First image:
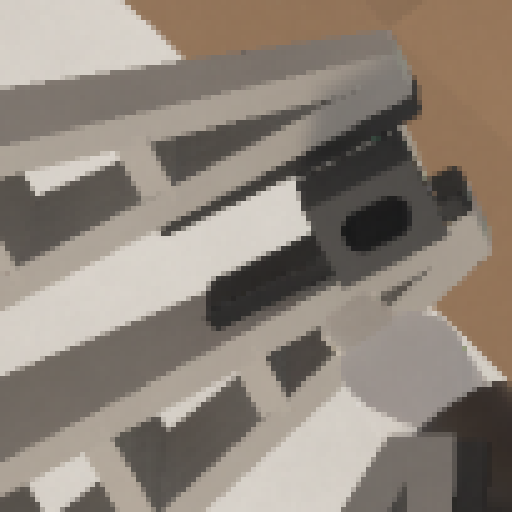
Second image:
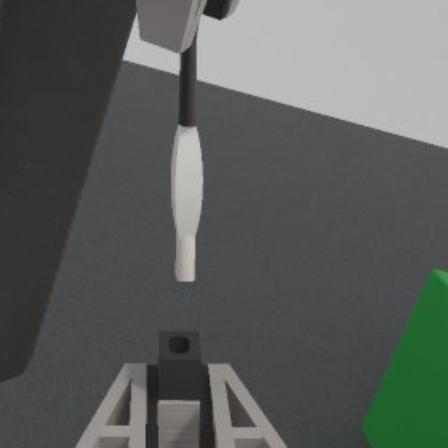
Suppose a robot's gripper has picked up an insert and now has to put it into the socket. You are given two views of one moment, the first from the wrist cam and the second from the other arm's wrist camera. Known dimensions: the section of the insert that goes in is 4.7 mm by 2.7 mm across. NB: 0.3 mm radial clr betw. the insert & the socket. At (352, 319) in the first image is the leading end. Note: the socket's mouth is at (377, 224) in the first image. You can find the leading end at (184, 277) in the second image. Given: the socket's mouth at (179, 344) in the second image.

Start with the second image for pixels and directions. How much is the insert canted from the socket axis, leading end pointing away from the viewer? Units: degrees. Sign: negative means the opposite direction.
-11
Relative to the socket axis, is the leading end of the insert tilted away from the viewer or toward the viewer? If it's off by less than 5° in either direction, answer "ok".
Toward
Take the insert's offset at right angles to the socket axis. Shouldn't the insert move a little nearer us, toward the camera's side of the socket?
No
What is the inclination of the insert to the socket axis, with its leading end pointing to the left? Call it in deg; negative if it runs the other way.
0
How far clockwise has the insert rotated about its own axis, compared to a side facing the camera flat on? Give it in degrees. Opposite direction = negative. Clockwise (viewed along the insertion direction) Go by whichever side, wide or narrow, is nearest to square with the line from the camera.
-6
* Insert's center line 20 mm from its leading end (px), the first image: (438, 405)
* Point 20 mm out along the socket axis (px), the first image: (408, 322)
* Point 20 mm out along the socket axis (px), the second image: (181, 230)
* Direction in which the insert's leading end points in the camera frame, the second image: [-0.01, 0.99, 0.12]
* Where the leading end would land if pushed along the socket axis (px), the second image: (182, 357)
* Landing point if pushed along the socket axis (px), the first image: (334, 252)
